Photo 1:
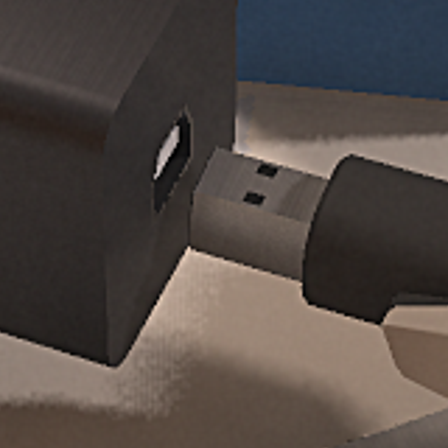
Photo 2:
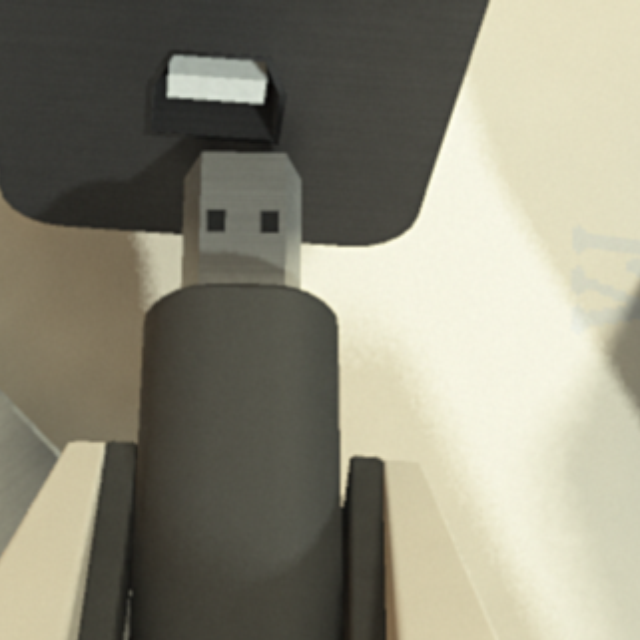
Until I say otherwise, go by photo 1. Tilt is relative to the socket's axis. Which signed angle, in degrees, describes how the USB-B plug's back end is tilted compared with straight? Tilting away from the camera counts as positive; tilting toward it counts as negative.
+2°
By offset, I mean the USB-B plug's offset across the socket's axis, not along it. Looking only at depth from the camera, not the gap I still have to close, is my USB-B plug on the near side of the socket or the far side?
It's on the far side.
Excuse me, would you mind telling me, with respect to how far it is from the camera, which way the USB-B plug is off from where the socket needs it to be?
Too far from the camera
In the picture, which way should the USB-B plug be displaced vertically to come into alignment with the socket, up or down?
Up
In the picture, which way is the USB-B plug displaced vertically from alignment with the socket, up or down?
Down
